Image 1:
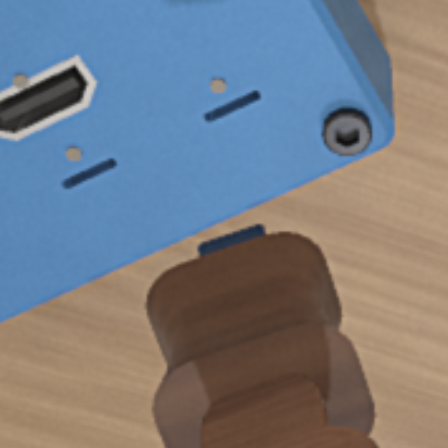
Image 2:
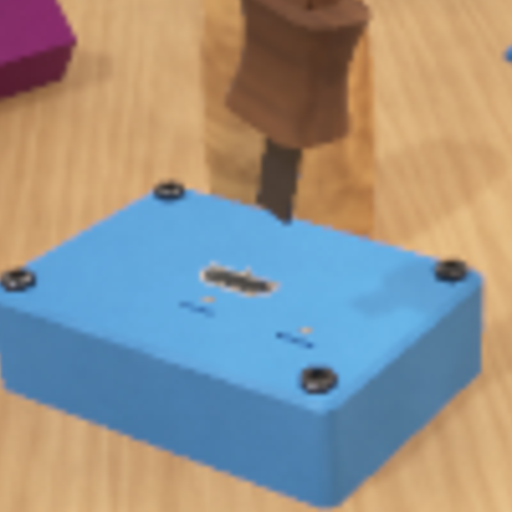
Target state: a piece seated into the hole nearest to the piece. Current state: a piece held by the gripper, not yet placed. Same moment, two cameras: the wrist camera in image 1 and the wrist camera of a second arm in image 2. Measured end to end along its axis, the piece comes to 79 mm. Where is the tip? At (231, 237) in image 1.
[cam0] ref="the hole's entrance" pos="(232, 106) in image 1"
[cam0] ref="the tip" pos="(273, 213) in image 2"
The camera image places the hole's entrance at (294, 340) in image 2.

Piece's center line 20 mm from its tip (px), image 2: (290, 99)
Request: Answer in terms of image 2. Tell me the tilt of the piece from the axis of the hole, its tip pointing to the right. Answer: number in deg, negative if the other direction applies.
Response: -10.4
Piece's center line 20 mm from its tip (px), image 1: (248, 324)
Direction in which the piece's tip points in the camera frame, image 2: [-0.19, 0.73, 0.66]
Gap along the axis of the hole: 25.6 mm
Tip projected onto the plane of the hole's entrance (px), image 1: (246, 129)
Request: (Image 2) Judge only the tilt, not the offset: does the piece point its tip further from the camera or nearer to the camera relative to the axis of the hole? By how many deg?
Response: 5.8 degrees further
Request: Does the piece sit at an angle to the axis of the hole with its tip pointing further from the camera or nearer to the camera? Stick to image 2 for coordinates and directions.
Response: Further
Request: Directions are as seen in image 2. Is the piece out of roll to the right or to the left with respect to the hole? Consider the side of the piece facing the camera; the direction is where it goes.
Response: Left
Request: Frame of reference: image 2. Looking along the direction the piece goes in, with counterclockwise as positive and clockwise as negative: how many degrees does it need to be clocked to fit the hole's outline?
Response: 12.5°
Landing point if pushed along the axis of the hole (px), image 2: (281, 349)
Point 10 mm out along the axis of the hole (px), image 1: (226, 144)
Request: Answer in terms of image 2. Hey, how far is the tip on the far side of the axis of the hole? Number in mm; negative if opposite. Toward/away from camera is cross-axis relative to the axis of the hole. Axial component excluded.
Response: -3.0
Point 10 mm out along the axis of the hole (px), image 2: (291, 289)
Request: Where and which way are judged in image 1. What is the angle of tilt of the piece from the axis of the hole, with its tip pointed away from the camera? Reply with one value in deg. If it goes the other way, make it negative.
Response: 8.5
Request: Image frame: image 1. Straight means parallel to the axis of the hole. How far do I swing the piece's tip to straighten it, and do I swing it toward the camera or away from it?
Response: 8.5°, toward the camera
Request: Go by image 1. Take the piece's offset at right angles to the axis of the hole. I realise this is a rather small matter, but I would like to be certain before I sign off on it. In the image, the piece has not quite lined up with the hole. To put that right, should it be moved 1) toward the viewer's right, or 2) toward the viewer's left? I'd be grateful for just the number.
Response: 2
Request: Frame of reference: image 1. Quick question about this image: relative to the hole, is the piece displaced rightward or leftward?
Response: It's displaced rightward.
